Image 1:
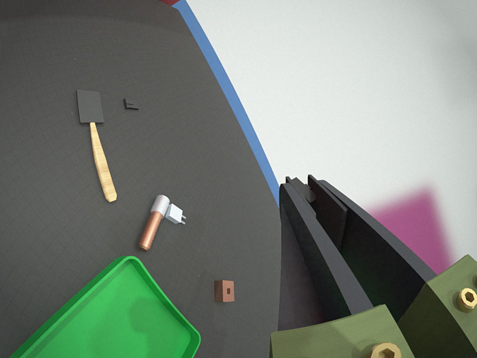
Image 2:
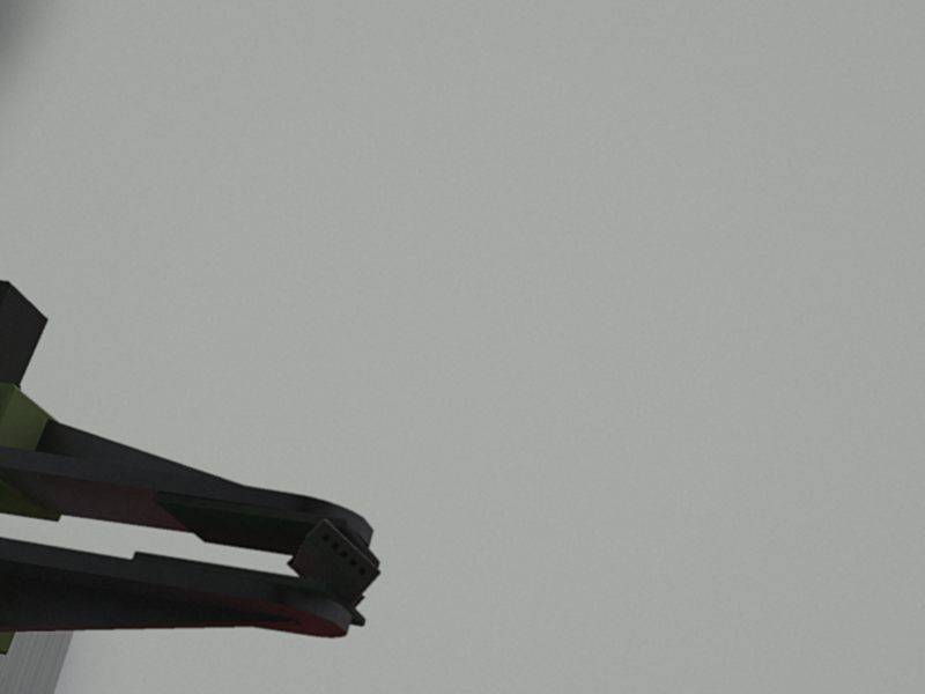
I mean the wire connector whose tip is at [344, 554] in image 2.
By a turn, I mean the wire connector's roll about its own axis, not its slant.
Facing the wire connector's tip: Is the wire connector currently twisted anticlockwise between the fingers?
No
